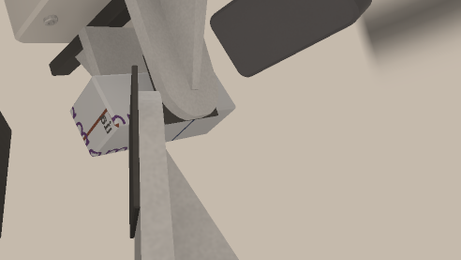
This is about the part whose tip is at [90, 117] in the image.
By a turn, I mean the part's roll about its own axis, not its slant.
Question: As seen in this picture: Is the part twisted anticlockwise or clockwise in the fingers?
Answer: Anticlockwise
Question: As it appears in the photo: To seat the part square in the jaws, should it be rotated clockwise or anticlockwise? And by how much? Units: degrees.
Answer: Clockwise, 14.8°
